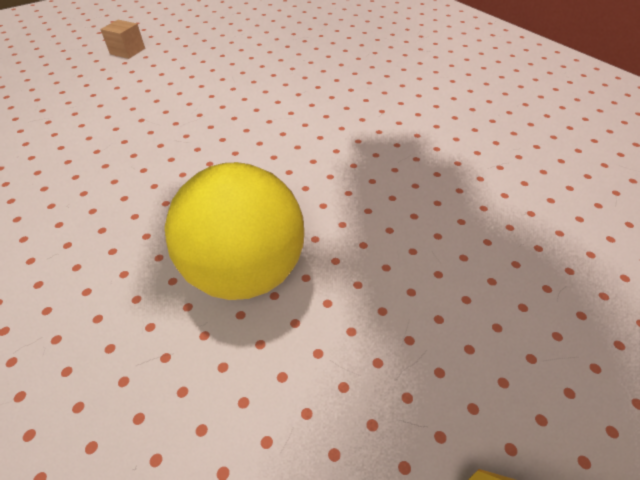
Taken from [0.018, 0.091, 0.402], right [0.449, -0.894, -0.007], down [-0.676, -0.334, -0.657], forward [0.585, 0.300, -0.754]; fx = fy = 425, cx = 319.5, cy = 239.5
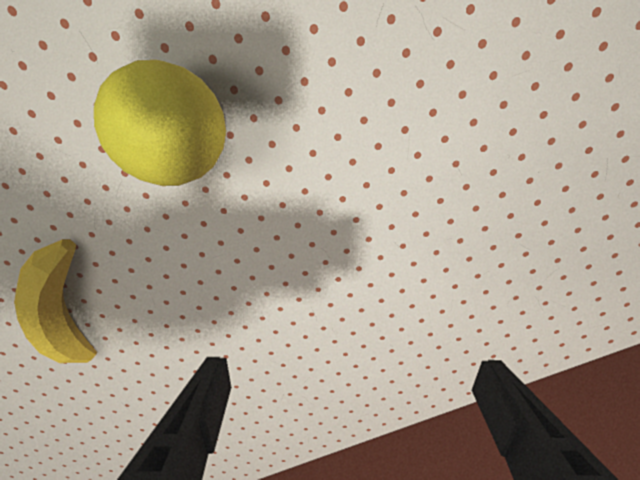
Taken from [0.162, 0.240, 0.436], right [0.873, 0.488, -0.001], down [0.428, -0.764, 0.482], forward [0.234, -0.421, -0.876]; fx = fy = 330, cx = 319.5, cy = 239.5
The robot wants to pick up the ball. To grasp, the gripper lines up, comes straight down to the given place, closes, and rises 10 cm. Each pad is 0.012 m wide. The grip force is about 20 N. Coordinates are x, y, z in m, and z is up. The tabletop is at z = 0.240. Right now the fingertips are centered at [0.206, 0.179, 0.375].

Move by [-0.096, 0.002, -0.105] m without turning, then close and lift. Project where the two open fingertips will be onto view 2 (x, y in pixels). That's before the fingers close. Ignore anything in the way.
[96, 119] and [236, 122]

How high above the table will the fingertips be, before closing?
0.030 m

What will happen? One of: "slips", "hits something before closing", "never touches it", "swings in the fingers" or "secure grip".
secure grip

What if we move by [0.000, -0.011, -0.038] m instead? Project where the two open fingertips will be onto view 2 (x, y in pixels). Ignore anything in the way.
[243, 306] and [415, 308]
